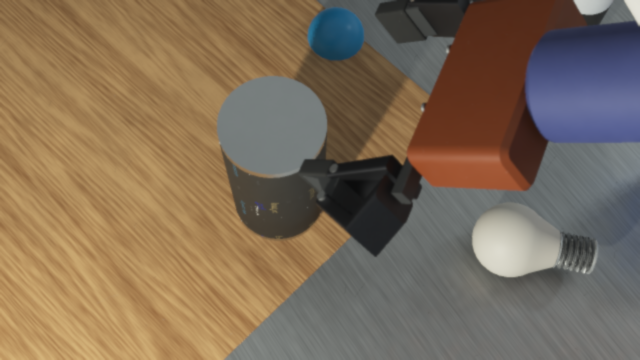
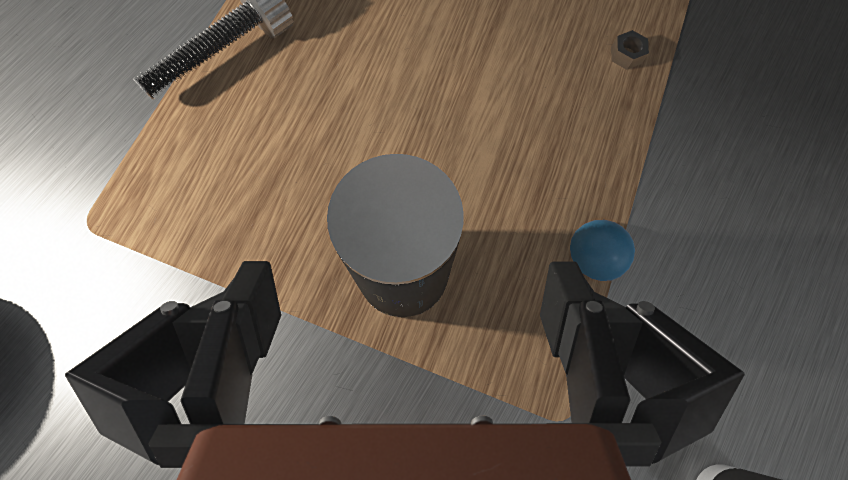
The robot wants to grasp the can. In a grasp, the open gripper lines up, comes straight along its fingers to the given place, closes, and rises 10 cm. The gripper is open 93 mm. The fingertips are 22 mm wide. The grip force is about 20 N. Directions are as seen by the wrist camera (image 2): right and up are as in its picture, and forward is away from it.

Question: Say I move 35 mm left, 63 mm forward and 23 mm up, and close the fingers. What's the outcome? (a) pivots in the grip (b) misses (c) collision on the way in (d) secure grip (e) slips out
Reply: c
